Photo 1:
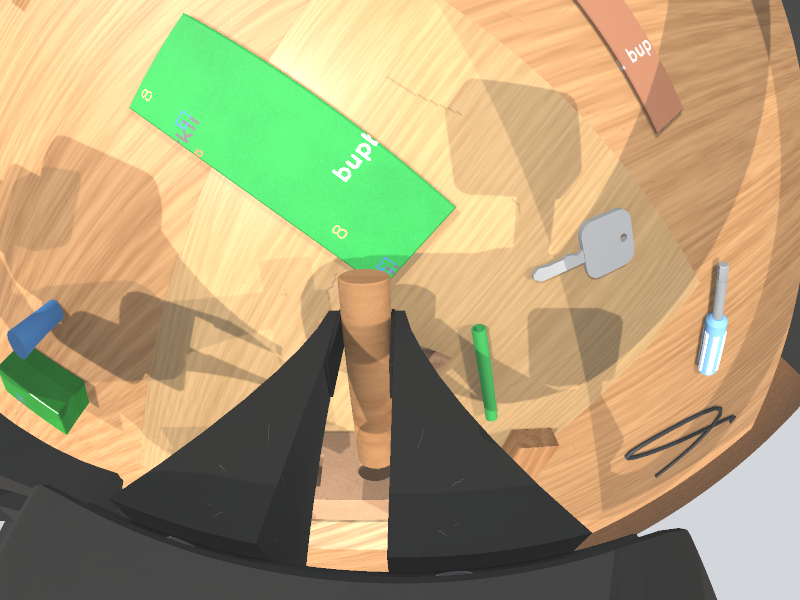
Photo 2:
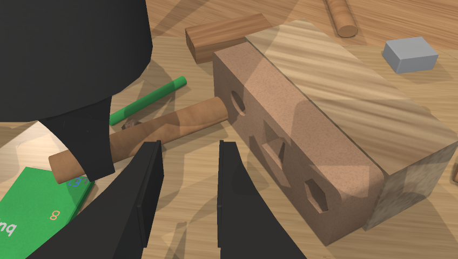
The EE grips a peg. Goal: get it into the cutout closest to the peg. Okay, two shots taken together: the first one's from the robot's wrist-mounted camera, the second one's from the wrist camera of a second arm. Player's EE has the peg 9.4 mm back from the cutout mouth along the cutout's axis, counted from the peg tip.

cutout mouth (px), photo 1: x=375, y=469
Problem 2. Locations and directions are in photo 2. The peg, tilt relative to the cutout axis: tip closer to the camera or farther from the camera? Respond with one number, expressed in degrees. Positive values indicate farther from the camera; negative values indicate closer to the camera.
0
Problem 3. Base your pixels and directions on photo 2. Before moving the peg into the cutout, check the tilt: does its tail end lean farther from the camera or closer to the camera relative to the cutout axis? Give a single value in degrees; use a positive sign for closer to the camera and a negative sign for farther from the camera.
0
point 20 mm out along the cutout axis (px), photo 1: x=373, y=445
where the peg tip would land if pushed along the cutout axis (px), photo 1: x=377, y=469
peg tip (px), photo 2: x=222, y=107
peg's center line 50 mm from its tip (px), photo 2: x=136, y=139
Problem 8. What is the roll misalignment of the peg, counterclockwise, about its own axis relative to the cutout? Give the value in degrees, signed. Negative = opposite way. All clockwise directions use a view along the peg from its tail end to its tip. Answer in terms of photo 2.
-3
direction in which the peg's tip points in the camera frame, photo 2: [0.88, -0.35, 0.32]
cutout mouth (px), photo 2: x=238, y=103
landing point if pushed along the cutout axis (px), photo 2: x=237, y=102
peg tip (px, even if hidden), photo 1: x=376, y=458
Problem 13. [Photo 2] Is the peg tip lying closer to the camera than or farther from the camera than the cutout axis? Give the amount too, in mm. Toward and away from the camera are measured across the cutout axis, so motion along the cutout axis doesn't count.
farther, 1 mm
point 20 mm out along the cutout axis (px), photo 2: x=206, y=115
